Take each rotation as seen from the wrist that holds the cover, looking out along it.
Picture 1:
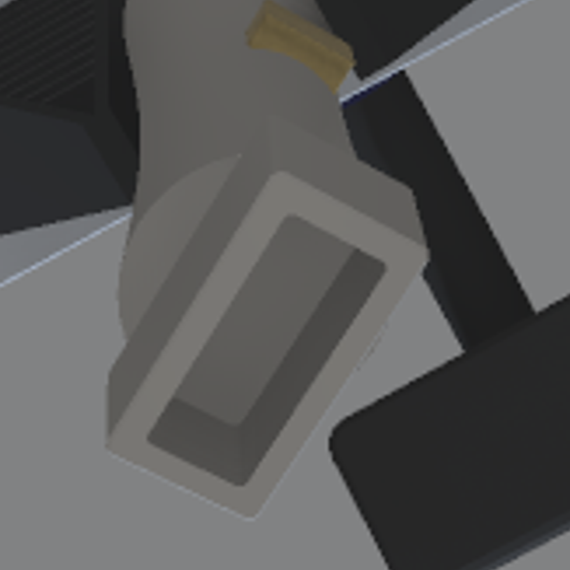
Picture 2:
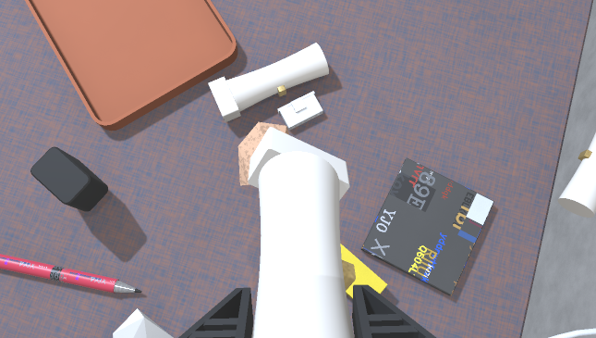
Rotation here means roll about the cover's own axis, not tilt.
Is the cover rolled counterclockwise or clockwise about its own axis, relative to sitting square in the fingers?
Clockwise
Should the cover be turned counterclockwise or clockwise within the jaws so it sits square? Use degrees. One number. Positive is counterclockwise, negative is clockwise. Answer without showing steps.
+30
